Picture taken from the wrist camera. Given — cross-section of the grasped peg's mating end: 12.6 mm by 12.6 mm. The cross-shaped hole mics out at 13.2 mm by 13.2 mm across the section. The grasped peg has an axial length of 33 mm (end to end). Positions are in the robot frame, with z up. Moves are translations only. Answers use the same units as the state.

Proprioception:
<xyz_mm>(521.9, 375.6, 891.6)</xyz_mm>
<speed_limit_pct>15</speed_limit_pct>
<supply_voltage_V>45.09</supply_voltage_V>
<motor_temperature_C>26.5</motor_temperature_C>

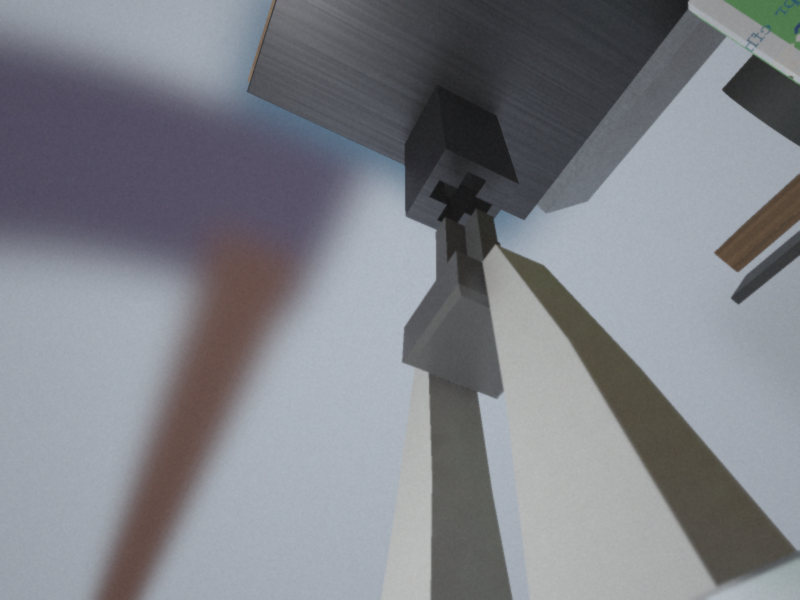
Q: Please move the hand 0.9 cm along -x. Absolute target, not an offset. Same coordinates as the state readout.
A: (512.9, 375.6, 891.6)
